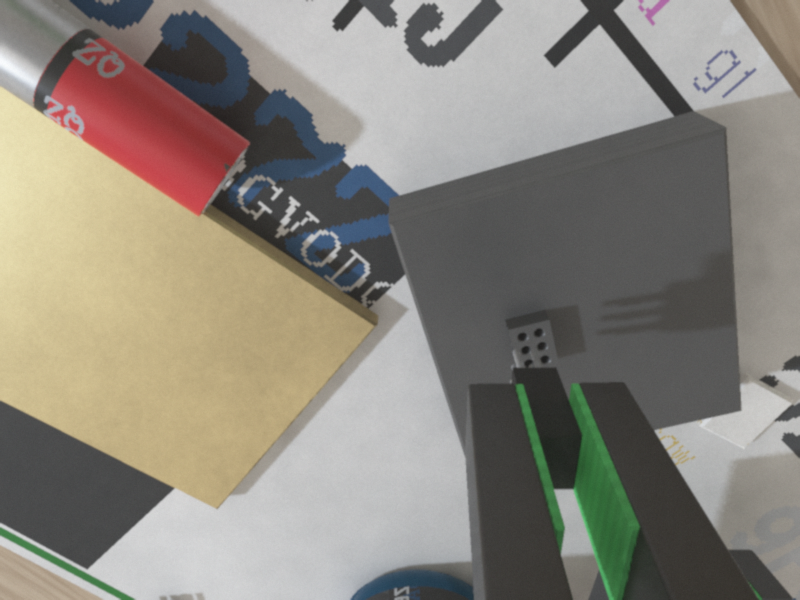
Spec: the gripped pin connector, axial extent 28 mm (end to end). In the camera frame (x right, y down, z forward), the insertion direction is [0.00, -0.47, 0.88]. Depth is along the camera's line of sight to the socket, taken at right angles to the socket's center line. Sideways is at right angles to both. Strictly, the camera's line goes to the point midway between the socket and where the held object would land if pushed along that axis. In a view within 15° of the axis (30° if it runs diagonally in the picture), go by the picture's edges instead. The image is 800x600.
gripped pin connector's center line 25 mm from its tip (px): [549, 451]
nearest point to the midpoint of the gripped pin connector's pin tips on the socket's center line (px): [542, 371]
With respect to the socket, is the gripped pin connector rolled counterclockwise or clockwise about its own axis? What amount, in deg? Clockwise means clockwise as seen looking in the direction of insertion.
clockwise, 15.8°
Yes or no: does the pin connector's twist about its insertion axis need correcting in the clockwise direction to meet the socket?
No
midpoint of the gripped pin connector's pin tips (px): [523, 366]
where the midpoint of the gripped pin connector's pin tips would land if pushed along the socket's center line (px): [516, 343]
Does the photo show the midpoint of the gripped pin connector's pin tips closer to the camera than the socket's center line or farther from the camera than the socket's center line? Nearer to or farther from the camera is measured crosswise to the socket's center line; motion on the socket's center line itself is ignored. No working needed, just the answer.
closer
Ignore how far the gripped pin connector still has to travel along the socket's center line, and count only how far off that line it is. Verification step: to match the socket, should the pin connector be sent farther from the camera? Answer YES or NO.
YES
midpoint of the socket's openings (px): [534, 348]
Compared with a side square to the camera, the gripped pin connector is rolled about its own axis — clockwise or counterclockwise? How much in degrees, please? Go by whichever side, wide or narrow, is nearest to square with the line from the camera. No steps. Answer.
clockwise, 18.5°
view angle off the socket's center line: 34.4°
